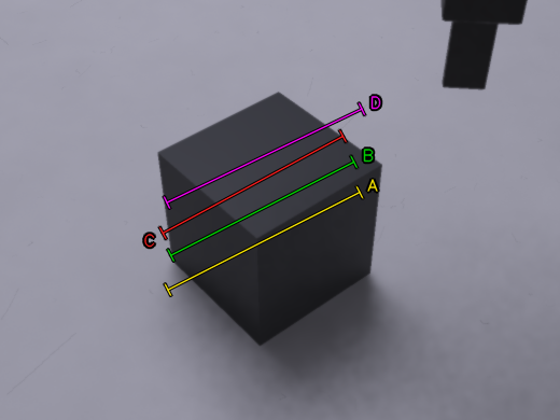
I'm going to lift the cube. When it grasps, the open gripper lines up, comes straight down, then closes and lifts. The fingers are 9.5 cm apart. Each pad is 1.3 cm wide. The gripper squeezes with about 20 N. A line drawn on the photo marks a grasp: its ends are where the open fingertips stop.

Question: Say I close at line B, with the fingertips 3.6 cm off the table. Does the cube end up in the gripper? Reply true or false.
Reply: true
